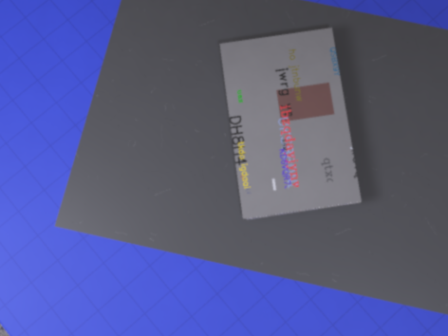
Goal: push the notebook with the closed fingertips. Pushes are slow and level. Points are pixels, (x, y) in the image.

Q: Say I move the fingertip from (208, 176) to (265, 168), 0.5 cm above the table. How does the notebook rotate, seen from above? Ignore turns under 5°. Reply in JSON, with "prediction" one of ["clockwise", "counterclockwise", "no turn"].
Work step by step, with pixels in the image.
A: In the image, it goes mostly right.
The center of mass is at (288, 122).
The push's line passes below the center of mass.
Pushing right, below the center of mass, turns it counterclockwise.
Answer: {"prediction": "counterclockwise"}
